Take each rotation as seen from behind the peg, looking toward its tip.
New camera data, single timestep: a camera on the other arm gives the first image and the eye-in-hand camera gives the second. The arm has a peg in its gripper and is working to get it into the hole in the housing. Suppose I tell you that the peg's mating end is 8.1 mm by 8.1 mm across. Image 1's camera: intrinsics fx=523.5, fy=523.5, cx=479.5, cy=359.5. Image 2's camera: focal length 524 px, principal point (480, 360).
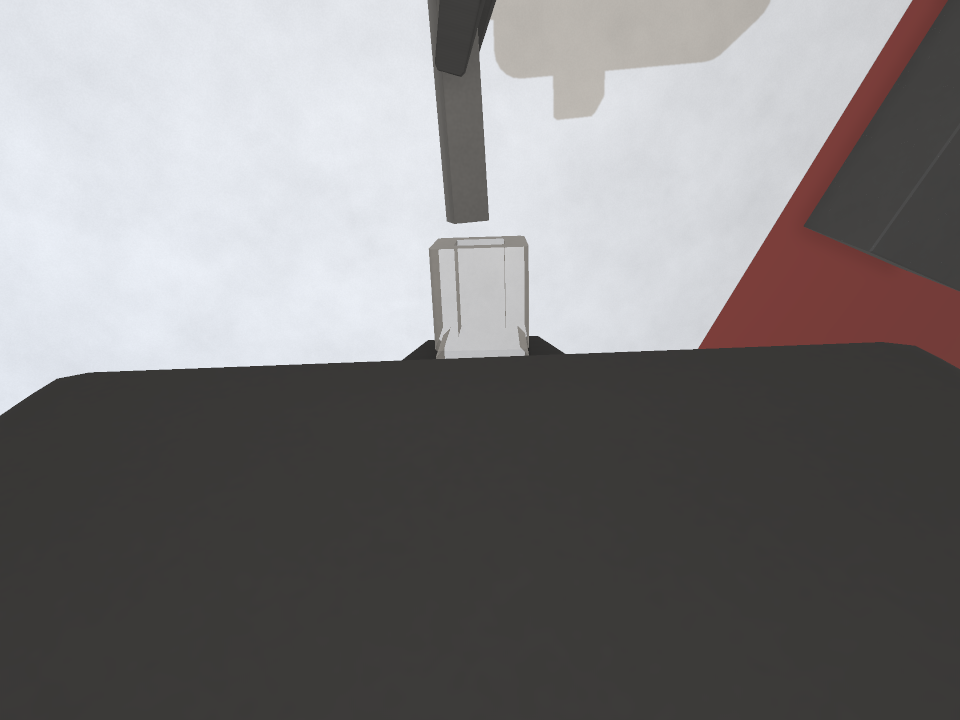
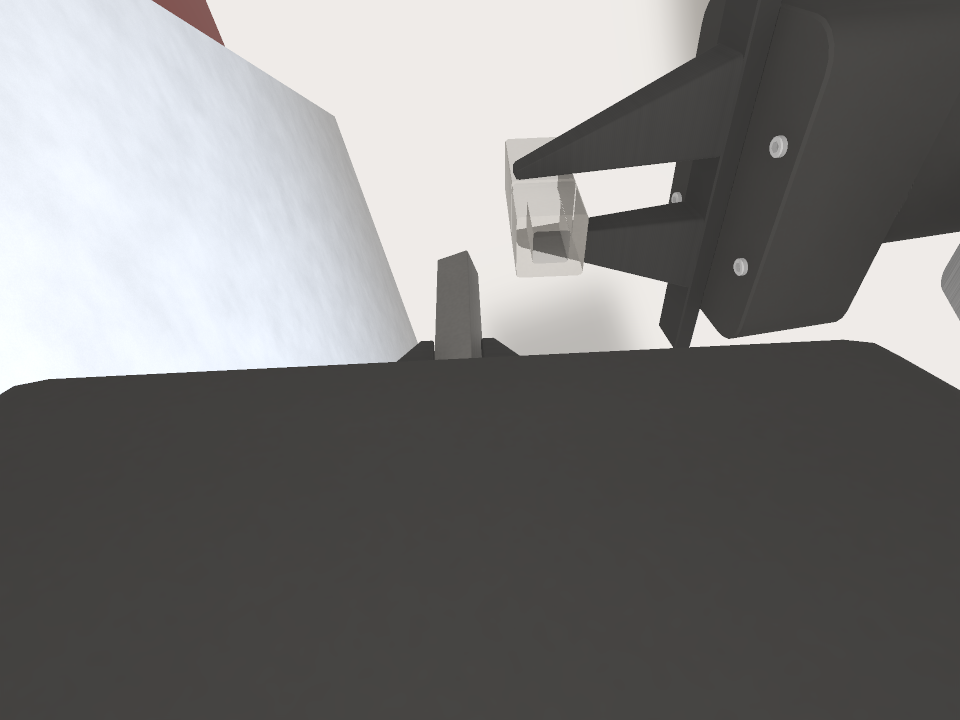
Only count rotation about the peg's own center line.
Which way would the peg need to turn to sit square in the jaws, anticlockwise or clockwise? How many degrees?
20° clockwise
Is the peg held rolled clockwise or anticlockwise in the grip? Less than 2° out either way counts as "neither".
anticlockwise
